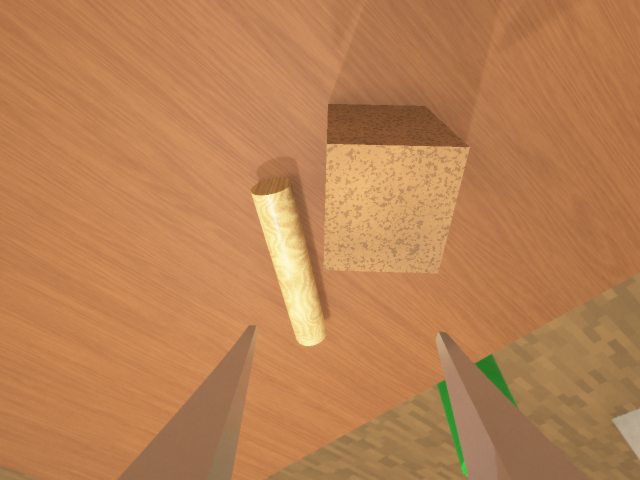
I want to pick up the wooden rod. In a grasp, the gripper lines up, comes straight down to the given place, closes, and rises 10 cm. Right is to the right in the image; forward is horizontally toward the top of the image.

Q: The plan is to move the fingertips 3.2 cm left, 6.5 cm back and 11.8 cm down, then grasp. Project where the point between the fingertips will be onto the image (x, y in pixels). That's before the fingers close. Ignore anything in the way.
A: [295, 273]

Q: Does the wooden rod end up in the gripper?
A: Yes.

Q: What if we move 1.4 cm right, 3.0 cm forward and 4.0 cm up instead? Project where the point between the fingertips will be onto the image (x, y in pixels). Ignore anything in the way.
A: [420, 377]

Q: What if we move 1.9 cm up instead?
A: [349, 376]

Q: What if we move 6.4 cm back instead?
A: [341, 427]

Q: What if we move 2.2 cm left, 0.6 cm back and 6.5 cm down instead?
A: [300, 247]

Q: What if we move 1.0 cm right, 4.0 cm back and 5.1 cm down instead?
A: [357, 313]

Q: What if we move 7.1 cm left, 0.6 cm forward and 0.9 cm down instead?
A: [163, 300]

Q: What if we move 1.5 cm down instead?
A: [345, 305]

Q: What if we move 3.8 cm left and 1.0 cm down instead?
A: [250, 312]
